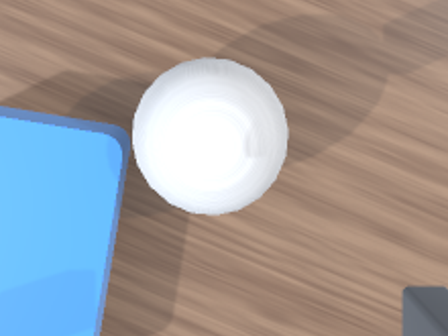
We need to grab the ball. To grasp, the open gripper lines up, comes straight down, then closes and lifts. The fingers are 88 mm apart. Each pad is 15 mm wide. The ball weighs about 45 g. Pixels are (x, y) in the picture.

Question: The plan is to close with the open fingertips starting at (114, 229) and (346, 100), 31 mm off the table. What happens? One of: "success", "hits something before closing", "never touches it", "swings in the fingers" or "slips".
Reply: success
